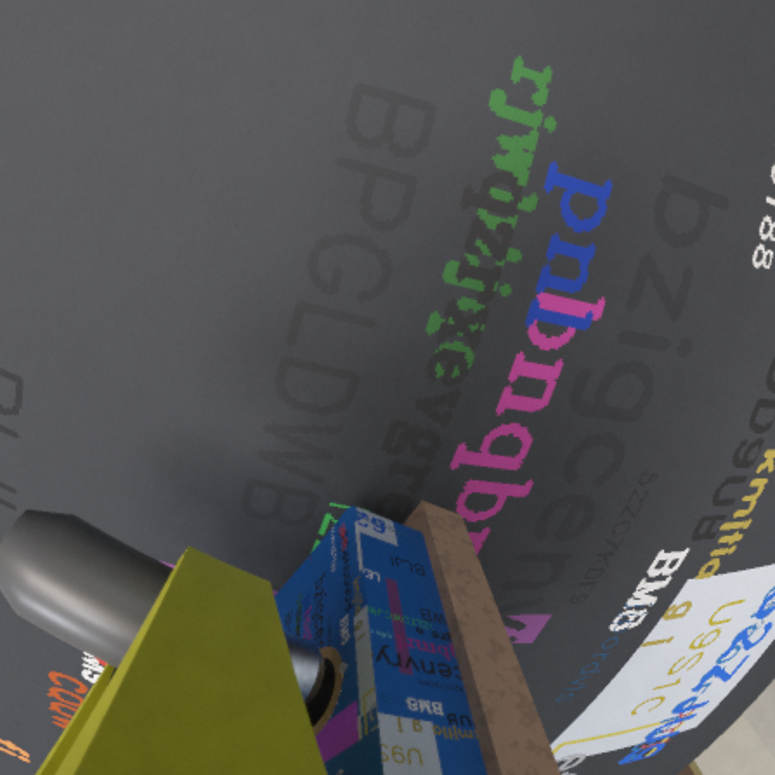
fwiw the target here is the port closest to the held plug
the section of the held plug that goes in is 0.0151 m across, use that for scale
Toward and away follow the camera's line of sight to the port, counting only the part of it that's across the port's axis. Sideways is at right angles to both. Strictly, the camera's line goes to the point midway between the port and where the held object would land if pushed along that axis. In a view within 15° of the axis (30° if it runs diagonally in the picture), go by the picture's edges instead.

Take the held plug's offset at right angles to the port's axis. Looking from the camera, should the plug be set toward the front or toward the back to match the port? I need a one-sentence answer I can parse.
It should be set toward the back.
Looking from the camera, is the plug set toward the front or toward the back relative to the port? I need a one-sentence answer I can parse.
It is set toward the front.
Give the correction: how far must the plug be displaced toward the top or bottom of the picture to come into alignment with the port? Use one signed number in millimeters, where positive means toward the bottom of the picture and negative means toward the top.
+2.5 mm
